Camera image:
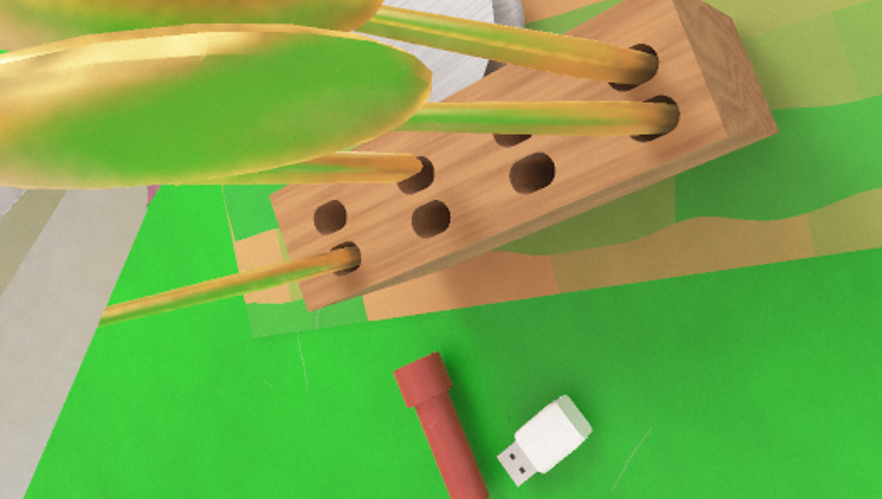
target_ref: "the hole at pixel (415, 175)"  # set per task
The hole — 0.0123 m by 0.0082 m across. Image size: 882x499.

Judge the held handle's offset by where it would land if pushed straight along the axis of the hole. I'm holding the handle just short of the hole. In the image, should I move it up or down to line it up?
down
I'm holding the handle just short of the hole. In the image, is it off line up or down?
up
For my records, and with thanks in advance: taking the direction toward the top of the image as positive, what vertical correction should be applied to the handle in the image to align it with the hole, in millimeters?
-1.7 mm
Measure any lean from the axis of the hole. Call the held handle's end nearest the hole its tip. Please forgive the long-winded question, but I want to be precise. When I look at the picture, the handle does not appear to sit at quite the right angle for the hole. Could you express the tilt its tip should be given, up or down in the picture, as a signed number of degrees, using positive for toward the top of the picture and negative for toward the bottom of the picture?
+4°
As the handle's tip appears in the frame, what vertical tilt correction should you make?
Tip tilted up
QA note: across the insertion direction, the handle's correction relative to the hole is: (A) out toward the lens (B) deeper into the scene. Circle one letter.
B
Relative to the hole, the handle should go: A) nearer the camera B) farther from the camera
B
